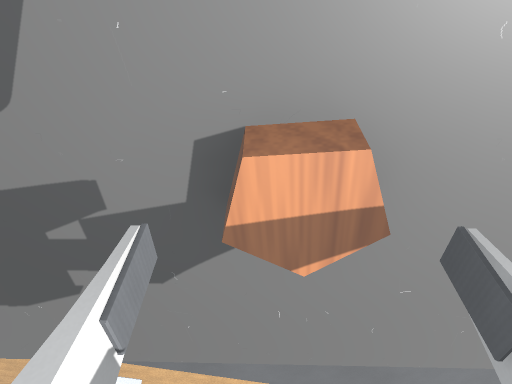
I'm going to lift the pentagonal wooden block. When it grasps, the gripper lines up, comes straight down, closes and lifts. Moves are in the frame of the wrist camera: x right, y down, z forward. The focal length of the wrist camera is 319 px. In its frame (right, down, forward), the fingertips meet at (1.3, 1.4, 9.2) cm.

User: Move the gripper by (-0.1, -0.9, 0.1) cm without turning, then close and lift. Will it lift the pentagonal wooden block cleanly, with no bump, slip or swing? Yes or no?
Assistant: No
